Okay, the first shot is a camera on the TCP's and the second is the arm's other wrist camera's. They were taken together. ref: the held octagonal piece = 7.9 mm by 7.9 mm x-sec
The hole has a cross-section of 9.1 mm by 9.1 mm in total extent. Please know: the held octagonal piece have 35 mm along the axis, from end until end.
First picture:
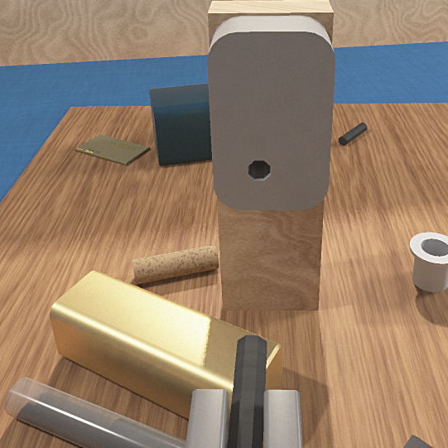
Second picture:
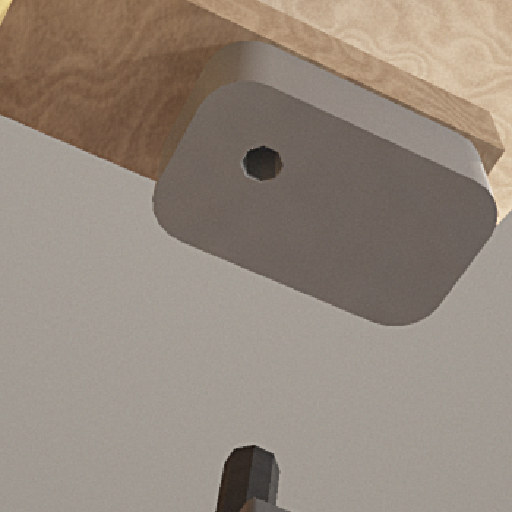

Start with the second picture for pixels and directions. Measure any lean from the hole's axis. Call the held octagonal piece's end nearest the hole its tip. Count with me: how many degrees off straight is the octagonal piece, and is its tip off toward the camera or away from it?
5 degrees, away from the camera.
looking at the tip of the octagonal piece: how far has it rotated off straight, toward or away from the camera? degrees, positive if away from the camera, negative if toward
+5°
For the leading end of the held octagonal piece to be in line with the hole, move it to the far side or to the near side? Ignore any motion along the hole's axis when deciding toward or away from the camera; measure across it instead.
Far side
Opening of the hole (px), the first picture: (259, 170)
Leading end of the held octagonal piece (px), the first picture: (252, 343)
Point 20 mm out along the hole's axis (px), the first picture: (258, 197)
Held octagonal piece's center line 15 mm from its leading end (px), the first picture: (248, 396)
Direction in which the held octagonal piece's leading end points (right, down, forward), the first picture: [0.05, -0.54, 0.84]
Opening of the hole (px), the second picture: (262, 164)
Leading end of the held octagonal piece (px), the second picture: (252, 465)
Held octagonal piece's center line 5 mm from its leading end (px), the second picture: (248, 489)
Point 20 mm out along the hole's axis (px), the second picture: (260, 212)
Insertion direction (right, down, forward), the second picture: [0.01, -0.44, 0.90]
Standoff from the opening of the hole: 90 mm
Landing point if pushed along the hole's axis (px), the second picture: (262, 159)
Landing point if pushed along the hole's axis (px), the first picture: (256, 171)
